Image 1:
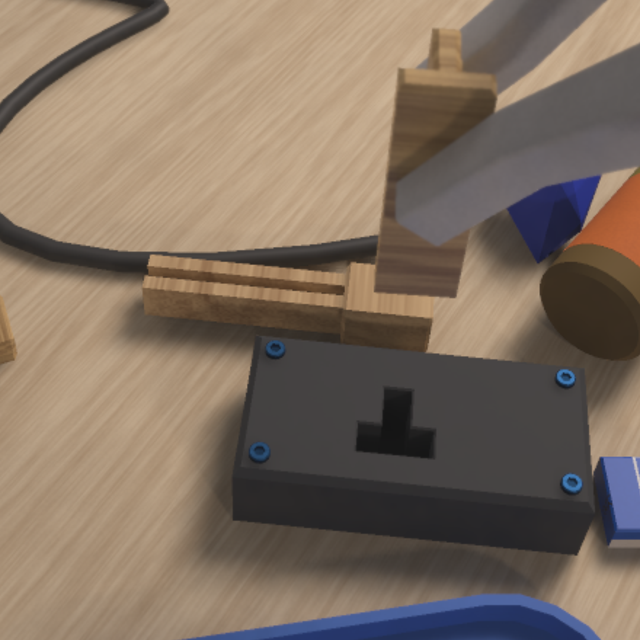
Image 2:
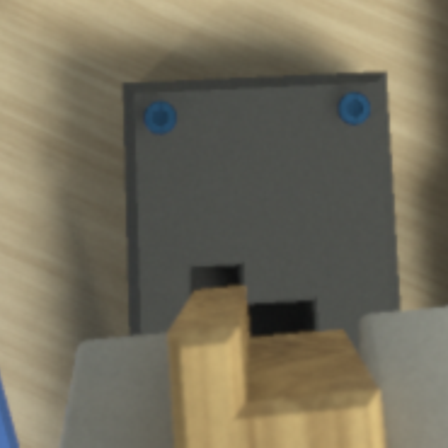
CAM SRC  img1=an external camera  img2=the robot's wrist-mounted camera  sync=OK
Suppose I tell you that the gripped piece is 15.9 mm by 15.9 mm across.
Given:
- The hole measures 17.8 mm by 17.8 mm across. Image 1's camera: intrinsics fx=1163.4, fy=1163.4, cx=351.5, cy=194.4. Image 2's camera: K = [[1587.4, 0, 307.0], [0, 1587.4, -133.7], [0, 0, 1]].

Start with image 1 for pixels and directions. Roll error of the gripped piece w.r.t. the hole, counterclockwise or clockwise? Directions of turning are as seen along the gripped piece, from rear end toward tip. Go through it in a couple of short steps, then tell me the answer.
Across its tip, its midline runs from [380, 263] to [449, 268]
Matched to the hole, that would run from [380, 262] to [449, 269]
So it's rolled about 2° counterclockwise
Answer: counterclockwise
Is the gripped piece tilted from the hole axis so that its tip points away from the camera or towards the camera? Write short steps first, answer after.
If it were straight, the gripped piece would be seen about 41° from end-on
It's seen about 38° from end-on
Its rear end leans 41 - 38 = 3° towards the camera, so its tip points away from the camera
Answer: away
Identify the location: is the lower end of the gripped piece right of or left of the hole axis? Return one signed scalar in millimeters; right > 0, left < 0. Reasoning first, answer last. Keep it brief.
Tip at [414, 266], hole at [396, 420]
Gap along the axis ≈ 55.8 mm
Pushed straight in, it lands at [391, 420]
Its miss has a component of 5.3 px left
Scale that way ≈ 4.29 px/mm
Offset = 5.3 / 4.29 = 1.2 mm
Answer: -1.2
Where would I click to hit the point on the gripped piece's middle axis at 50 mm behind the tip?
[443, 82]
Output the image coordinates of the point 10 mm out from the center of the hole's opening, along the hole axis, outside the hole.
[400, 396]
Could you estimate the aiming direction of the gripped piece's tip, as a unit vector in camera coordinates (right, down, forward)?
[-0.06, 0.66, 0.75]
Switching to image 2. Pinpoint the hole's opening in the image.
[253, 327]
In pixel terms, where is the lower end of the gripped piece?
[272, 357]
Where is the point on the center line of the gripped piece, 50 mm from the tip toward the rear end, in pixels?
[278, 423]
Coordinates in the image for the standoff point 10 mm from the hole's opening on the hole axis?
[256, 333]
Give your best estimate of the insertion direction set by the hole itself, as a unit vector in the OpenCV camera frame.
[-0.07, 0.20, 0.98]
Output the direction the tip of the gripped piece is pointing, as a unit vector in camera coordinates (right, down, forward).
[-0.03, 0.20, 0.98]
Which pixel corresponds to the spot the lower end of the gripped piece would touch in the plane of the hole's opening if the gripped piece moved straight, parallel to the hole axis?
[252, 318]
